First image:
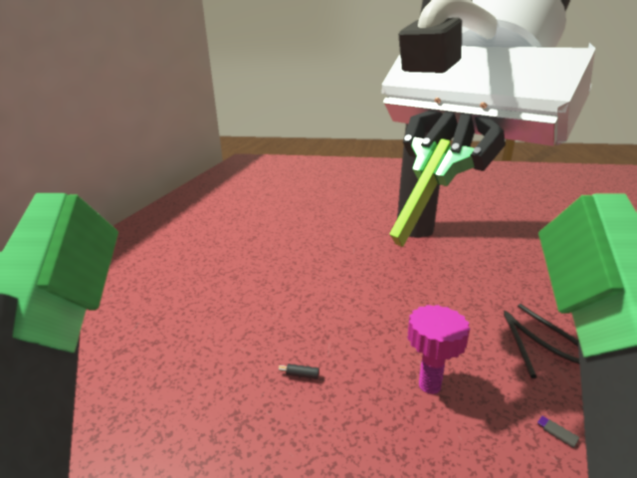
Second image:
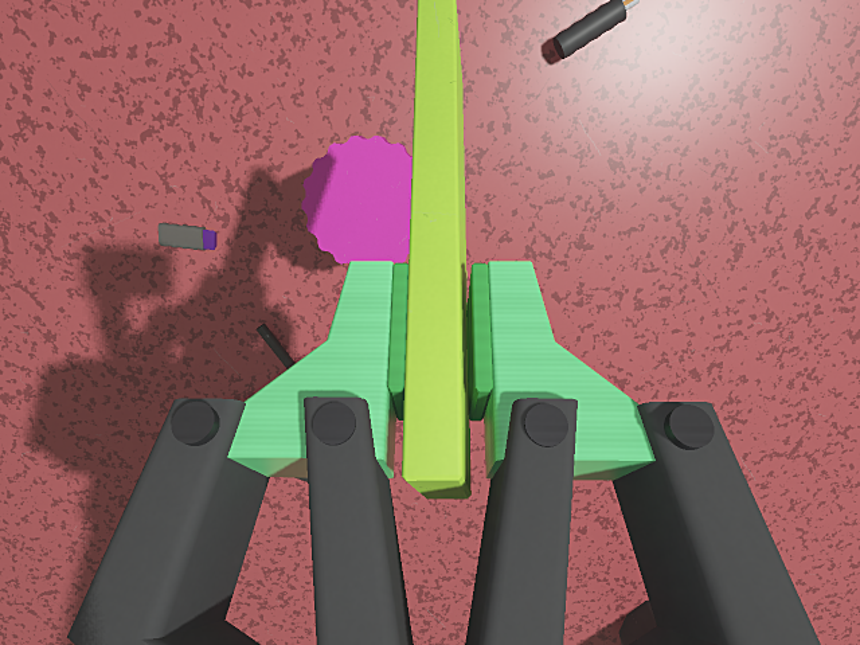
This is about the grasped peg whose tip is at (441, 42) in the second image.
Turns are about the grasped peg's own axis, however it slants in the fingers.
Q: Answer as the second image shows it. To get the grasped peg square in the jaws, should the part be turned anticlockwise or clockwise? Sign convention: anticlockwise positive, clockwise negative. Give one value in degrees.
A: -6

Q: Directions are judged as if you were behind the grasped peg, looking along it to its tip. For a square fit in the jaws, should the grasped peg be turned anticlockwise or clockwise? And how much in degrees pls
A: Clockwise, 6°
